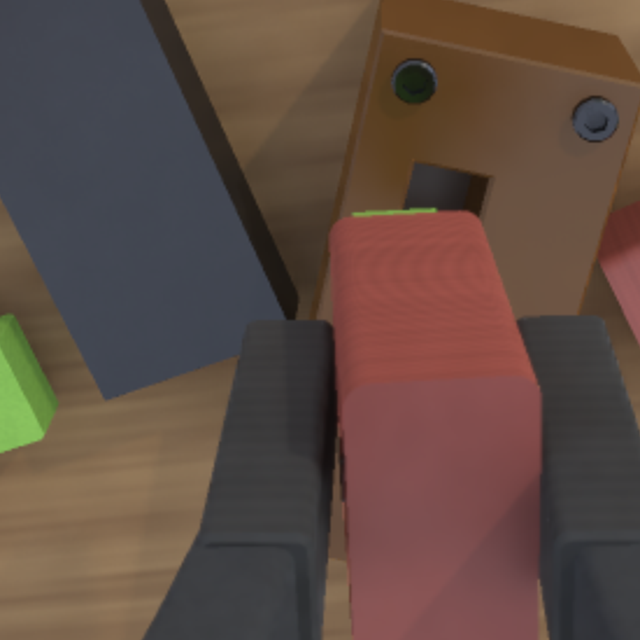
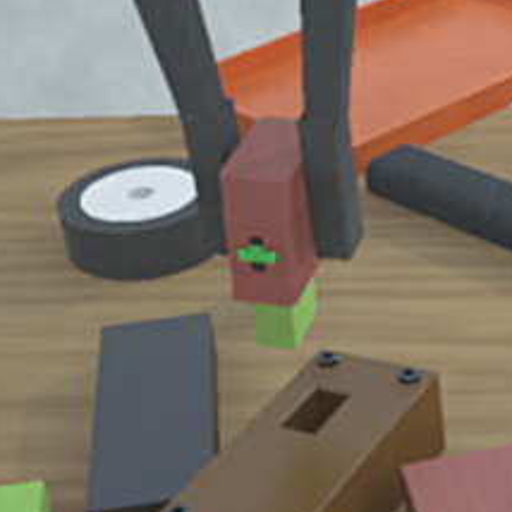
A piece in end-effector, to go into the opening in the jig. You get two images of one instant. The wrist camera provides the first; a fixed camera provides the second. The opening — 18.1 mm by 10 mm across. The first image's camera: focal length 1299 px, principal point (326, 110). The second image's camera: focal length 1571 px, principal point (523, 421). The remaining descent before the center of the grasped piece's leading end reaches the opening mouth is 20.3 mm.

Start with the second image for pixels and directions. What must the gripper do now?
Tilt the piece's tail end 4° left and 2° to the far side, pivoting on its leading end. Twist it 14° clockwise, as seen from its tail end. Move the piece 3.6 mm right and 5.5 mm to the near side. Then slide it straight in.
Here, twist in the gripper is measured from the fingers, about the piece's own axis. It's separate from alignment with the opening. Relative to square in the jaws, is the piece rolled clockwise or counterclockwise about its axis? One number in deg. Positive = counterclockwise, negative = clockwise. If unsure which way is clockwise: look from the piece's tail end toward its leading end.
0
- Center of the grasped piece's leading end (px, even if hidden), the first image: (395, 276)
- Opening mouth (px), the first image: (436, 234)
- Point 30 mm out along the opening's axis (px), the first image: (444, 345)
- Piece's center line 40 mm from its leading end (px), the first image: (433, 481)
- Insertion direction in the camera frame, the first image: [0.05, -0.32, 0.95]
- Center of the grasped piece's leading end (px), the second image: (287, 330)
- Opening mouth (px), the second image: (314, 409)
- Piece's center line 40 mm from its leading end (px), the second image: (275, 182)
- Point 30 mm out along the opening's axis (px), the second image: (298, 304)
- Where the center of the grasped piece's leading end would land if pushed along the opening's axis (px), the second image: (298, 399)
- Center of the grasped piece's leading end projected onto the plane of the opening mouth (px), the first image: (395, 208)
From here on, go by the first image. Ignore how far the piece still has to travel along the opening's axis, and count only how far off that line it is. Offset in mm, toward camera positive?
3.9 mm
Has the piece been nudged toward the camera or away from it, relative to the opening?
Toward it
